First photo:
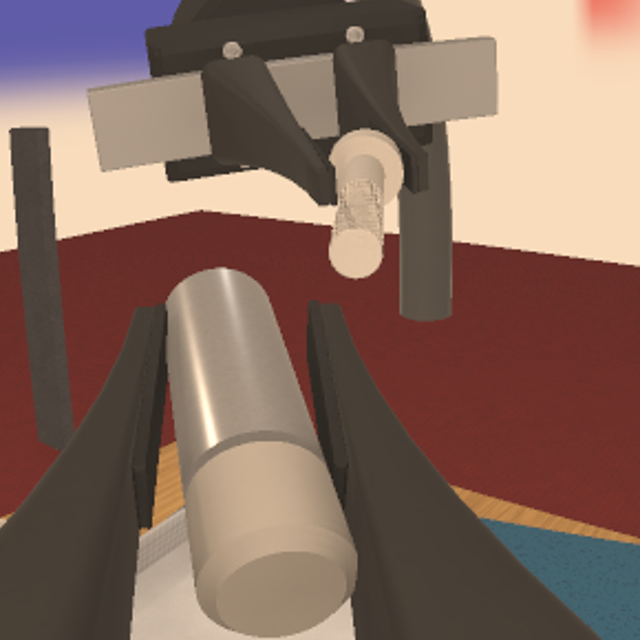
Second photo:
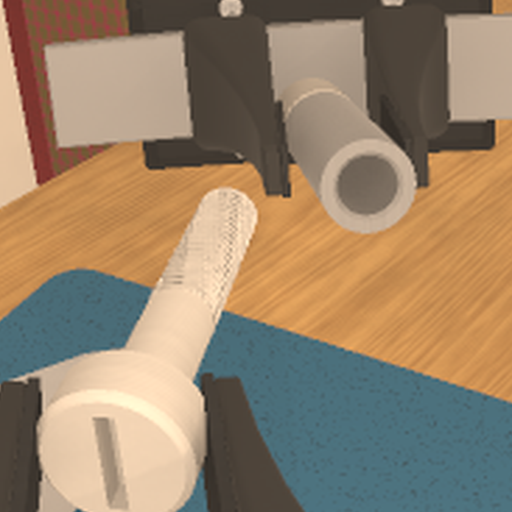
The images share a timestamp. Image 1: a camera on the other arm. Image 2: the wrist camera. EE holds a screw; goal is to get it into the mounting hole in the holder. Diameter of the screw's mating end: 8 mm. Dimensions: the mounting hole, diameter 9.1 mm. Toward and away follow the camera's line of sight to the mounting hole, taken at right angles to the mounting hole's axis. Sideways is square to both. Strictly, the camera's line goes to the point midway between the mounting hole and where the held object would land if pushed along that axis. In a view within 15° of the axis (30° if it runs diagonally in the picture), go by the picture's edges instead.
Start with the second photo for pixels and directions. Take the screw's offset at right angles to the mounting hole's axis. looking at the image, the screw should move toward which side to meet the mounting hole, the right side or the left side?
the right side
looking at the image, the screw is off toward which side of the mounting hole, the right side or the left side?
the left side
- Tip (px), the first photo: (355, 254)
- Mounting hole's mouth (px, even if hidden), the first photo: (217, 317)
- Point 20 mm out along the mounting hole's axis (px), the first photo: (202, 251)
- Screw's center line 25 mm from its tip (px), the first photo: (361, 204)
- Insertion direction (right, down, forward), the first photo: [0.13, 0.44, -0.89]
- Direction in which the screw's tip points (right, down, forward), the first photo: [-0.18, 0.35, -0.92]
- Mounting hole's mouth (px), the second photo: (368, 186)
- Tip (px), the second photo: (228, 213)
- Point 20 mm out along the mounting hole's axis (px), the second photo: (404, 232)
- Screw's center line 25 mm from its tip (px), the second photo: (185, 307)
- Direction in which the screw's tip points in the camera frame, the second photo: [0.28, -0.53, 0.80]
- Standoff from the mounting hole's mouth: 11.6 mm
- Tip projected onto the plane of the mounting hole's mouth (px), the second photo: (219, 188)
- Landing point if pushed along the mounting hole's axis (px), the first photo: (378, 291)
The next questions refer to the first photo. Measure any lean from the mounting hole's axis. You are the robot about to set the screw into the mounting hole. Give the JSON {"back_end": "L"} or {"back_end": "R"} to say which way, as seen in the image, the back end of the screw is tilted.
{"back_end": "R"}
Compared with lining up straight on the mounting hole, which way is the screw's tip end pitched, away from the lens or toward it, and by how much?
Toward the lens, 12°
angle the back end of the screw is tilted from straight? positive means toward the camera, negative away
-12°
